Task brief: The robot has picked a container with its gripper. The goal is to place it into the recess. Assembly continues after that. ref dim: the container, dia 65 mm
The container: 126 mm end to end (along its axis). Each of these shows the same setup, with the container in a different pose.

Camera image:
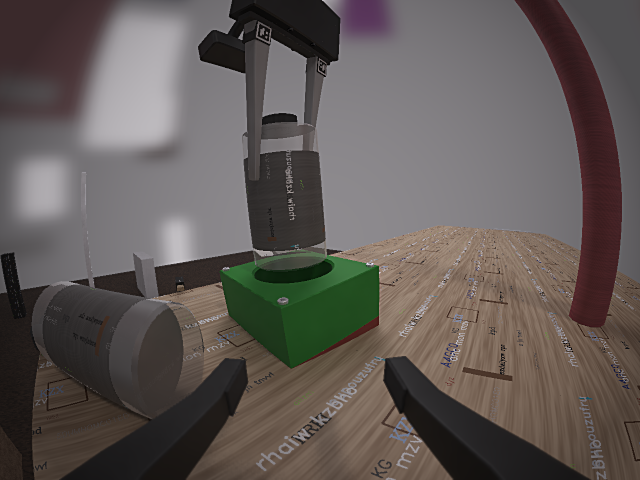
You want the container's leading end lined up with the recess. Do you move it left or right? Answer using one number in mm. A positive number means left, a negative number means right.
-0.9
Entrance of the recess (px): (292, 267)
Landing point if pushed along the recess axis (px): (291, 266)
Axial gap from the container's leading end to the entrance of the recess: 6.3 mm

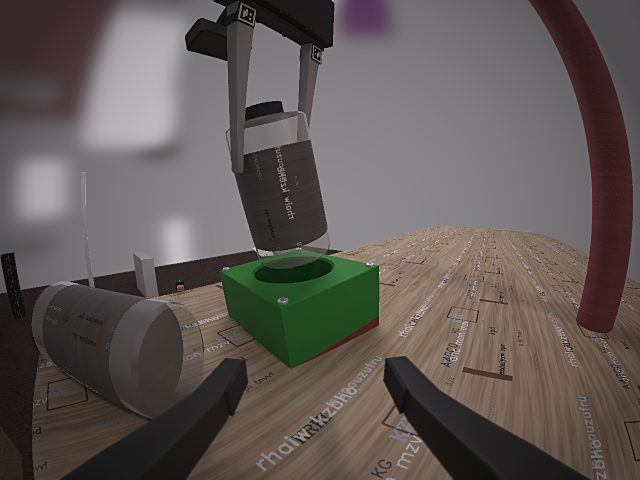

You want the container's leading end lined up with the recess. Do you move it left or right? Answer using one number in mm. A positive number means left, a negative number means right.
3.3
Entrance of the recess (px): (292, 267)
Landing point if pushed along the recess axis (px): (296, 266)
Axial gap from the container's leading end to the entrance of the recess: 14.3 mm

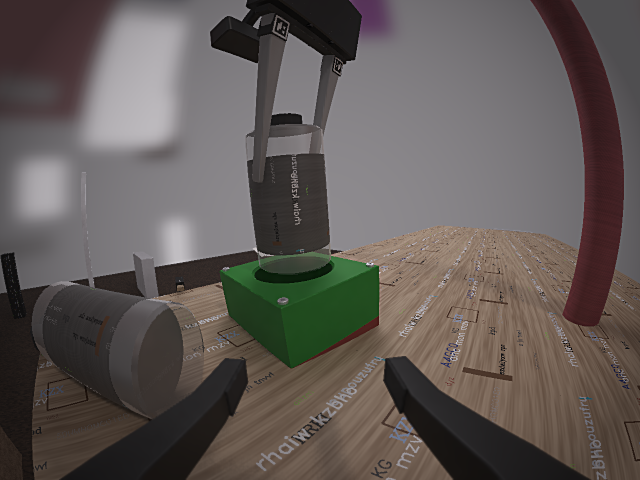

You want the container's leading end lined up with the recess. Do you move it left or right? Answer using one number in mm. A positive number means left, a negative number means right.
2.6
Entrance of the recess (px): (292, 267)
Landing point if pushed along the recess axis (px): (295, 266)
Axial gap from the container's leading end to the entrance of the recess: 4.6 mm

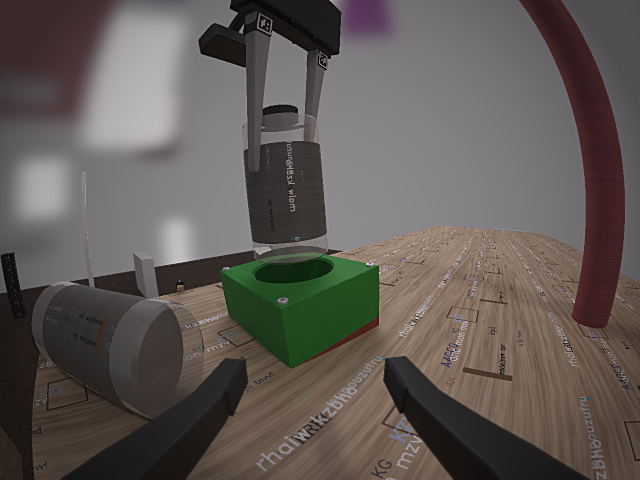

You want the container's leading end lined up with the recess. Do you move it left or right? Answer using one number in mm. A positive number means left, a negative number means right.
0.0
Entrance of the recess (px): (292, 267)
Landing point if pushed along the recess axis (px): (292, 267)
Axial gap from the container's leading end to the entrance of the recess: 12.7 mm

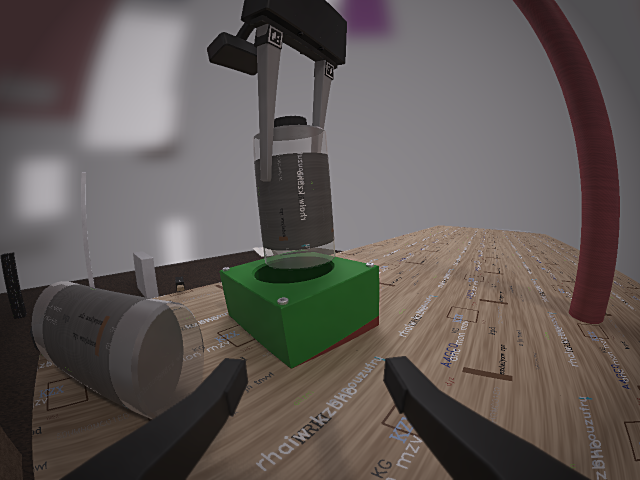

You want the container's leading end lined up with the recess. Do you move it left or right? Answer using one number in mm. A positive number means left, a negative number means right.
7.5
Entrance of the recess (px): (292, 267)
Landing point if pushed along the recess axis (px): (300, 264)
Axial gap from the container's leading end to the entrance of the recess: 4.7 mm

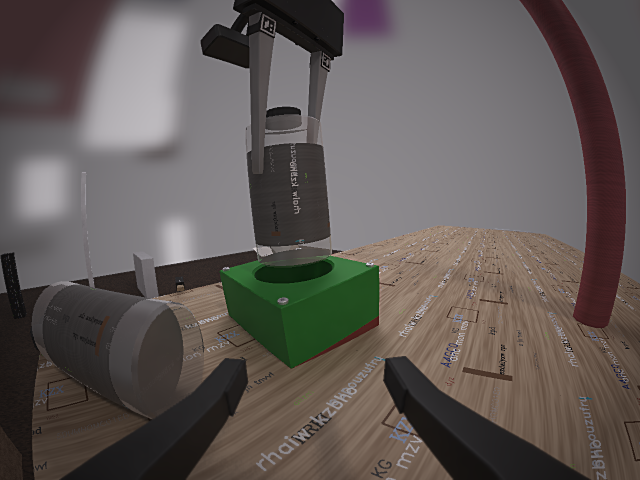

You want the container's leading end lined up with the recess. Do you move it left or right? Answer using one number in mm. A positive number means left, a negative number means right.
2.9
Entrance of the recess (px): (292, 267)
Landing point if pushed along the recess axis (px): (296, 268)
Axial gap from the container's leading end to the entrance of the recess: 10.4 mm

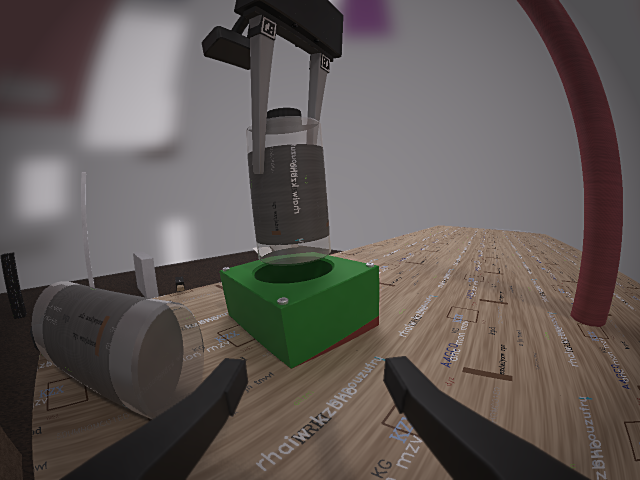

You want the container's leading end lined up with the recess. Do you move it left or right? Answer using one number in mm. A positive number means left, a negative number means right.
2.9
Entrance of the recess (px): (292, 267)
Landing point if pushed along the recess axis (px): (296, 266)
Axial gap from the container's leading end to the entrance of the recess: 10.7 mm

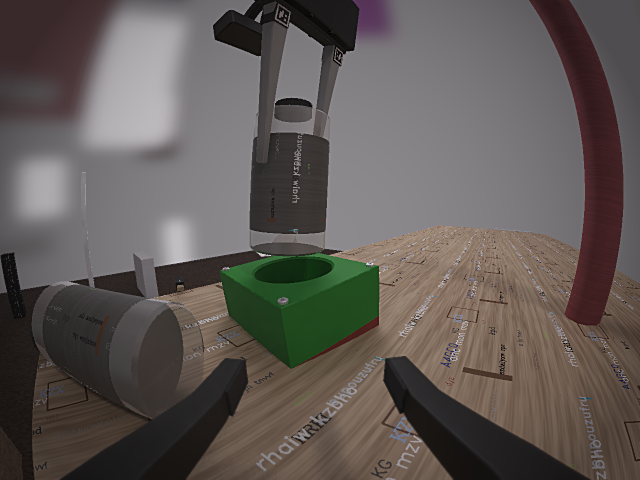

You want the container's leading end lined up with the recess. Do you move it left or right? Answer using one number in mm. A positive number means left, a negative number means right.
-3.2
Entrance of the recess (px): (292, 267)
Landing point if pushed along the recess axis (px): (289, 269)
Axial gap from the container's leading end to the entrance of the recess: 18.9 mm
